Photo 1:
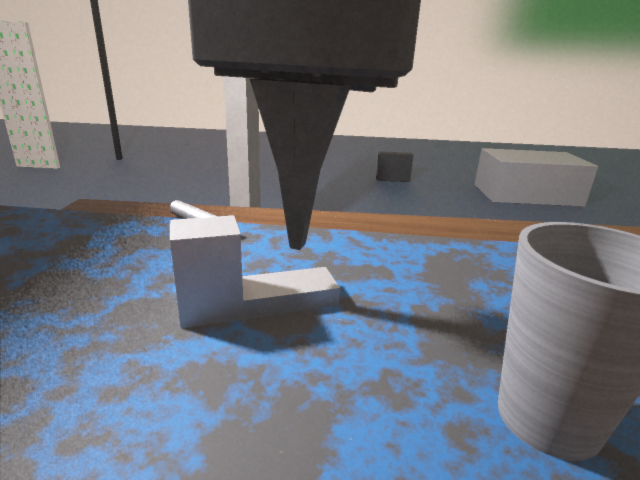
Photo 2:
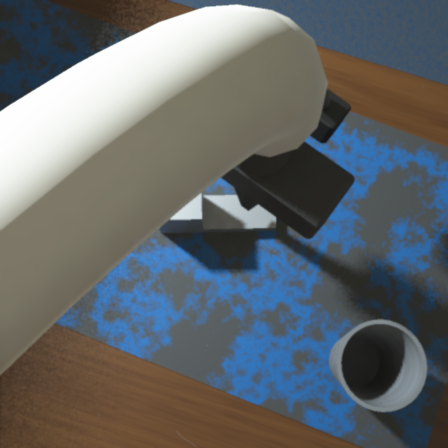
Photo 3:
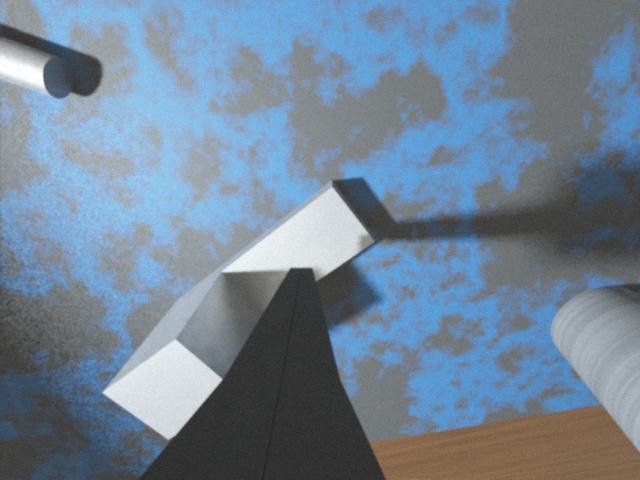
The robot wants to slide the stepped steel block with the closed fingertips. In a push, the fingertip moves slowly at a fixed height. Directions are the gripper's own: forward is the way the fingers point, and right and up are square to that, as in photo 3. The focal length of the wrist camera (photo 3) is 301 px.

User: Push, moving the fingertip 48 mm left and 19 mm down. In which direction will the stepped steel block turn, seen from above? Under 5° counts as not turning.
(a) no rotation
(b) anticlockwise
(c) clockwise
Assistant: b

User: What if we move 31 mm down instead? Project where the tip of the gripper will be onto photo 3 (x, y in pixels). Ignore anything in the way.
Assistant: (304, 336)
